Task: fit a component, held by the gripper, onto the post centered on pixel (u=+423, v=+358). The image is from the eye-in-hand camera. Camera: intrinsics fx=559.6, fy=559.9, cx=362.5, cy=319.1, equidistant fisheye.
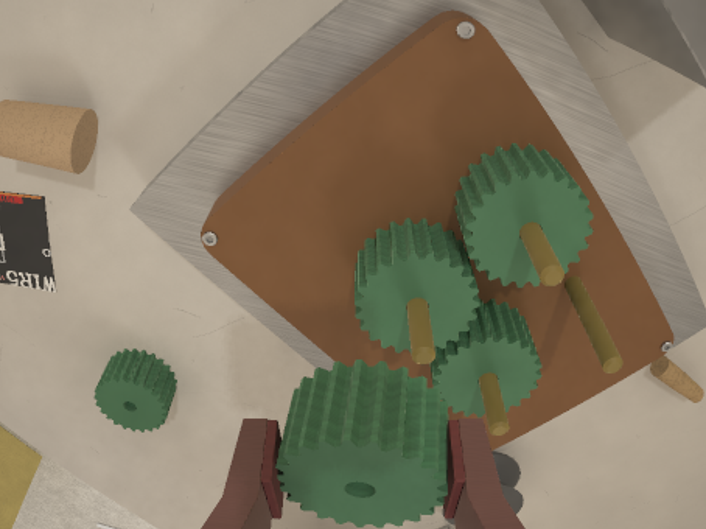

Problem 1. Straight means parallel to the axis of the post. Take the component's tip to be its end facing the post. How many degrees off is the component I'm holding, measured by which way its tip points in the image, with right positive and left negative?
7°
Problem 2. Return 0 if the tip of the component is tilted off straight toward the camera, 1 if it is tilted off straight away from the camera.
0
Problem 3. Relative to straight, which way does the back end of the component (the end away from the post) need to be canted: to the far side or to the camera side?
Camera side
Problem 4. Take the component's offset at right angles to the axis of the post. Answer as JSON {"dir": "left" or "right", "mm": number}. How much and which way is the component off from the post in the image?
{"dir": "left", "mm": 15.8}
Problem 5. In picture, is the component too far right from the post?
No
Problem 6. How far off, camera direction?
1.9 mm too close to the camera.
